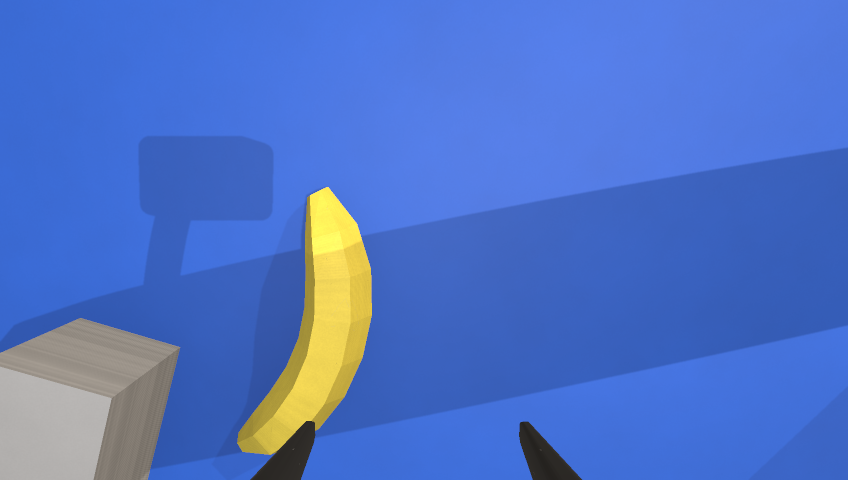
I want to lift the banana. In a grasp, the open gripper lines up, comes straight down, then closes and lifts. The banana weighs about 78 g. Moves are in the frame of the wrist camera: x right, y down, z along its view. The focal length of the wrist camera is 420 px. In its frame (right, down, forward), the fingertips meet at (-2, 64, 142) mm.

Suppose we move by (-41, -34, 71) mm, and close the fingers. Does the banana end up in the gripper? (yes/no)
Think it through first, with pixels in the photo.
Open fingertips: (270, 298) and (407, 299)
Their height above the table: 7 mm
Way in: clear.
The fingers overlap it by 22 mm from their tips.
Width at the pads: 32 mm
Once gripped, the pads press on it head-on.
Weight: about 78 g
Center of mass: (317, 342), 21 mm horizontally from the middle of where it's gripped
The pads can hold that.
Answer: yes
